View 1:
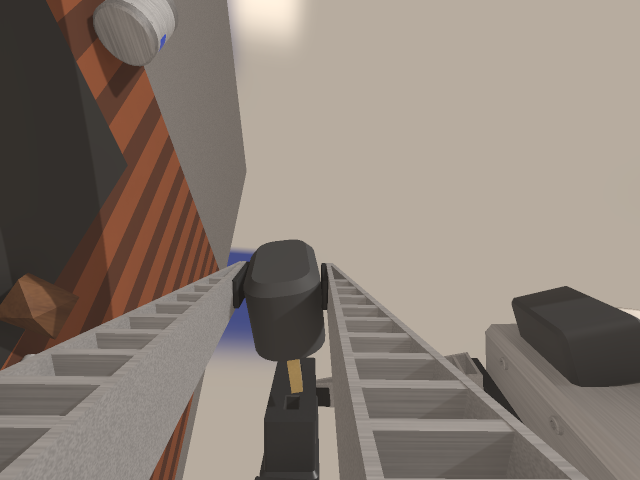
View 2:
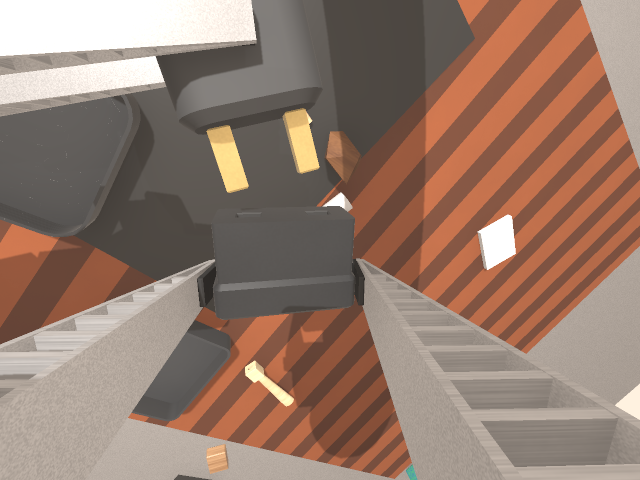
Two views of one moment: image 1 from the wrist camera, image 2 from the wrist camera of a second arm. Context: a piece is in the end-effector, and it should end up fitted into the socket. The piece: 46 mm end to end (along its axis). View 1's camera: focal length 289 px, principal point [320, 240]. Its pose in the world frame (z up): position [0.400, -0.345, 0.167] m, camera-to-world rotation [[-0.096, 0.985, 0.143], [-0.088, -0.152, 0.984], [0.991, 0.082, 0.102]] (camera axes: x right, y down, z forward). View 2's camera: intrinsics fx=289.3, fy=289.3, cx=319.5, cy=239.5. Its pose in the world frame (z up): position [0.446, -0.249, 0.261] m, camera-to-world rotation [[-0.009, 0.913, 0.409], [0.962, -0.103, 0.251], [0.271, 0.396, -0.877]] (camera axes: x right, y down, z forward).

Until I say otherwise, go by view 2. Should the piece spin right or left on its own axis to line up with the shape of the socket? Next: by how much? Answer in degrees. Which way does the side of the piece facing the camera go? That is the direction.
5° left
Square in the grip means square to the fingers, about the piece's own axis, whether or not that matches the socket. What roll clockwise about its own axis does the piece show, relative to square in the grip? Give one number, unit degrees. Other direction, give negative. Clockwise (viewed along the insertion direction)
-6
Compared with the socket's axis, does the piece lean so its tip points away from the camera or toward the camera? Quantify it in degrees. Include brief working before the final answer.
If it were straight, the piece would be seen about 82° from end-on
It's seen about 87° from end-on
Its back end leans 87 - 82 = 5° away from the camera, so its tip points toward the camera
Answer: 5° toward
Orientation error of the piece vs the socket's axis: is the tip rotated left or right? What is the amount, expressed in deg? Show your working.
Tip at [274, 180]
30 mm back along its center line: [243, 72]
If it were straight, that would be at [271, 67]
The difference has a component of 28.8 px left
At about 3.77 px/mm, that's 28.8 / 3.77 = 7.6 mm
Its back end leans asin(7.6 / 30) = 15° that way, so its tip points right
Answer: 15° right
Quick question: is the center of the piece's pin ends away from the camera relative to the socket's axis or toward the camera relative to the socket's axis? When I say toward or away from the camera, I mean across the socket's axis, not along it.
Toward
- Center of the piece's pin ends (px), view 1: [296, 363]
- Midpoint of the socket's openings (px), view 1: [294, 384]
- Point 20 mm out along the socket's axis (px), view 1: [294, 337]
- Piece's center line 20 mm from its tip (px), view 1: [290, 321]
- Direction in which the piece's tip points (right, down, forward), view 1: [0.08, 0.93, 0.36]
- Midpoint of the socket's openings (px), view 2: [284, 213]
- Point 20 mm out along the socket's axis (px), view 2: [283, 148]
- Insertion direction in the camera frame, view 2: [-0.02, 0.94, 0.33]
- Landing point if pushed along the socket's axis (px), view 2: [275, 214]
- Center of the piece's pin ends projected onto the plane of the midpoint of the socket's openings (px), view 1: [295, 388]
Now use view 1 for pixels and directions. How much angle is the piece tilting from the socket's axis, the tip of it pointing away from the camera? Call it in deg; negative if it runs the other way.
14
